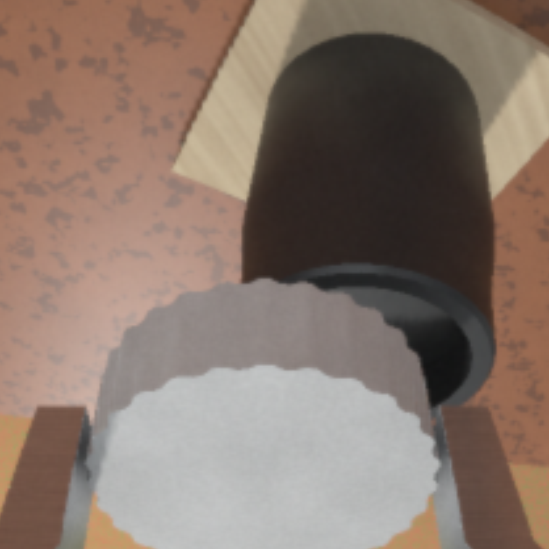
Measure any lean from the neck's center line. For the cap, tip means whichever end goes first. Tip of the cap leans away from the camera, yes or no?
Yes
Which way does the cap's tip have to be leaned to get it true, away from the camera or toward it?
Toward
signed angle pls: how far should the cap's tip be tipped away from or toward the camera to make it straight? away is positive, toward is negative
-8.1°
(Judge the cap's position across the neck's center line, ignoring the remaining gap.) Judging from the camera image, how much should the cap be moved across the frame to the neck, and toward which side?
15.9 mm toward the right
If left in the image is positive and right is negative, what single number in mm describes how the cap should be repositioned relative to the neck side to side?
-15.9 mm
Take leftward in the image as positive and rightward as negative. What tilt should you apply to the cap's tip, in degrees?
-6.8°
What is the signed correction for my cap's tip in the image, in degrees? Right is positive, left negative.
6.8°
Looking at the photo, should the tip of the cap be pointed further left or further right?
It should be pointed further right.
